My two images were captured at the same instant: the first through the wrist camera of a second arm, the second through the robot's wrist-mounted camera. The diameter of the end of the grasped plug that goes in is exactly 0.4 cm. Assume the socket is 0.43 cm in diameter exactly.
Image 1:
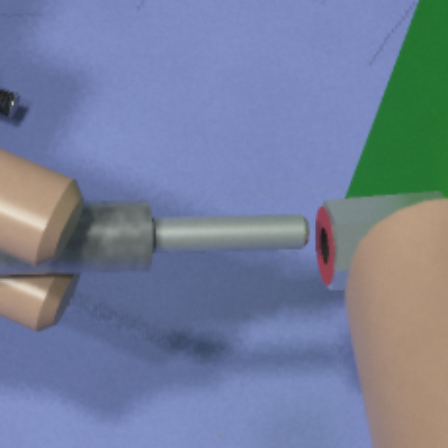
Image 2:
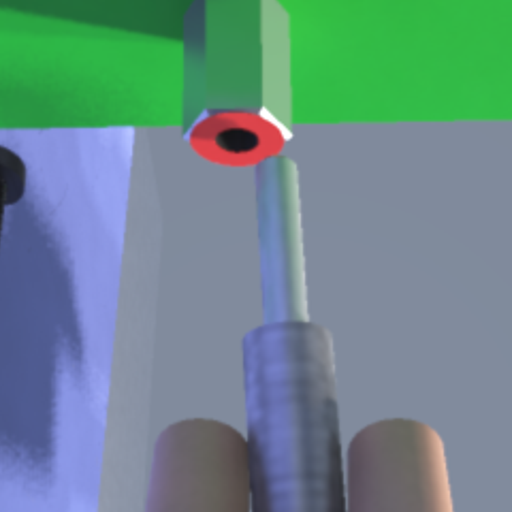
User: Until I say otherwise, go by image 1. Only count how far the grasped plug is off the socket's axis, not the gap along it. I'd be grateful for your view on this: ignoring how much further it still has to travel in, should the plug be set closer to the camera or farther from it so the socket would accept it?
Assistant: farther
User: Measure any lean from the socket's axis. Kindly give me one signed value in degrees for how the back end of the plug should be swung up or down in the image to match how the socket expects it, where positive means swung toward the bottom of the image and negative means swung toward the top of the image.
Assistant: +3.1°
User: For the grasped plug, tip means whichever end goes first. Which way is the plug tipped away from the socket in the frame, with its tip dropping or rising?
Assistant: dropping
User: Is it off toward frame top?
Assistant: Yes
